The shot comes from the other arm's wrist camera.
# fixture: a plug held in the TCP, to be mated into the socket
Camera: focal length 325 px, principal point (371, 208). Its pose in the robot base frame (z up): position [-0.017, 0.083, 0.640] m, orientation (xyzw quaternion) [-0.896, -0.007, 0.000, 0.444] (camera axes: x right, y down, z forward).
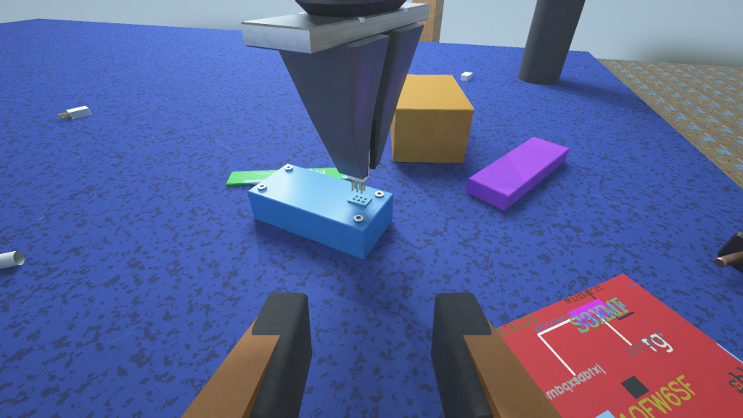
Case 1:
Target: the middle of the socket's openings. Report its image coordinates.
(359, 198)
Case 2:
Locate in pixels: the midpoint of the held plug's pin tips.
(358, 190)
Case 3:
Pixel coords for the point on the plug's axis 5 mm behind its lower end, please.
(358, 181)
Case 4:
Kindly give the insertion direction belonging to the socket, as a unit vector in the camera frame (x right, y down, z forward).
[-0.01, 0.80, 0.61]
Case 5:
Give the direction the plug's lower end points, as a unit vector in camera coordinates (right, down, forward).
[-0.01, 0.81, 0.59]
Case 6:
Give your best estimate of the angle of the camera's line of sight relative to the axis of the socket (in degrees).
55°
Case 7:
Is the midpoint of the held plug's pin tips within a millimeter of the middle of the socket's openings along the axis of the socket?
No
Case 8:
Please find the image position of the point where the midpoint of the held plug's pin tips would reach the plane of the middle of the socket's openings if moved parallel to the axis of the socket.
(358, 198)
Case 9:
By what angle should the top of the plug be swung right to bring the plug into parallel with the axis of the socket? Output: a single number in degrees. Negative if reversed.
0
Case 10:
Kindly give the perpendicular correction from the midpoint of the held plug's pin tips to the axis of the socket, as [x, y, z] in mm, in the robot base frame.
[0.6, -0.3, 0.0]
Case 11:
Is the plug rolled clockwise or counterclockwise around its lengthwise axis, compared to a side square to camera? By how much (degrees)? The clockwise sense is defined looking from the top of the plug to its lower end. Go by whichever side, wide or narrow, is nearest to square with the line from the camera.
Unclear from this view: probably between 58° clockwise and 24° clockwise. A closer look or another angle would help.
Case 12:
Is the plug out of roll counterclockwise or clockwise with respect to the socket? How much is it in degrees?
Can't tell exactly from this view: somewhere between 27° clockwise and 7° counterclockwise. A closer look or another angle would help.
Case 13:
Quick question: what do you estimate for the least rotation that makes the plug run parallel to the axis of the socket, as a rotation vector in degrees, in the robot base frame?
[1, 0, 0]
